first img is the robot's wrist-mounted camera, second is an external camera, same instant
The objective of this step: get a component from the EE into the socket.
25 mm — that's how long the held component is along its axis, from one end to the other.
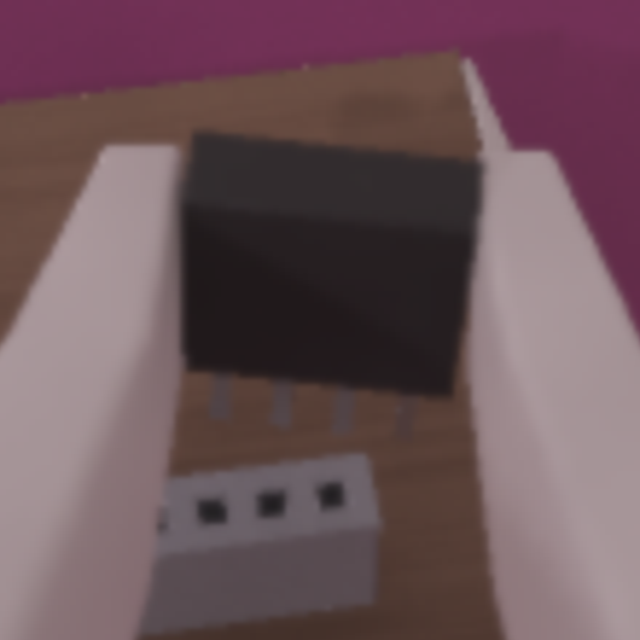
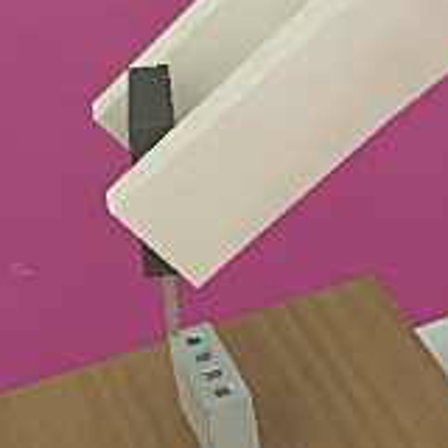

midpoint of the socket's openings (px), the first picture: [242, 505]
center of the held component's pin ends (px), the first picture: [311, 421]
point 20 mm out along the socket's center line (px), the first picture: [237, 303]
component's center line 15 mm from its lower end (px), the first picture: [325, 282]
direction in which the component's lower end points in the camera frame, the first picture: [-0.05, 0.64, 0.77]
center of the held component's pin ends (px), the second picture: [172, 309]
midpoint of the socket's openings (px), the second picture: [208, 364]
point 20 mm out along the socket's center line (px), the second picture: [176, 197]
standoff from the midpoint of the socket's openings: 5 mm
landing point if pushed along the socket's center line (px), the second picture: [180, 349]
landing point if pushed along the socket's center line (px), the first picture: [311, 468]
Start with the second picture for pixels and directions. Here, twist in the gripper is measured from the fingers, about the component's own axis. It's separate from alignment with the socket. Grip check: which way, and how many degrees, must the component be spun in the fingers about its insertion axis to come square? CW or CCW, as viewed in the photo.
CCW 5°
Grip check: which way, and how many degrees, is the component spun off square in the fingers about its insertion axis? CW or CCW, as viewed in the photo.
CW 5°
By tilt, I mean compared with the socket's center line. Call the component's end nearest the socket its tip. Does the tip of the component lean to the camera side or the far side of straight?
It leans to the camera side, by 3°.
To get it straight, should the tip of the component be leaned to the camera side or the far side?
Lean it 3° to the far side.
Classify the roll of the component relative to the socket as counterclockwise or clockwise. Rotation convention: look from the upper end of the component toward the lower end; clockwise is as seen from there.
clockwise
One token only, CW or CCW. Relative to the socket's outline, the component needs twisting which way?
CCW
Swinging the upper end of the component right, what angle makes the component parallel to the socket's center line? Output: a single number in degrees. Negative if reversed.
-4
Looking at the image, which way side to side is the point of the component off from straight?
Left
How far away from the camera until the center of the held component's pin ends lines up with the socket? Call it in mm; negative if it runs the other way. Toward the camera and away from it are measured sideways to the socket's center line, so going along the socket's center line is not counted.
-4
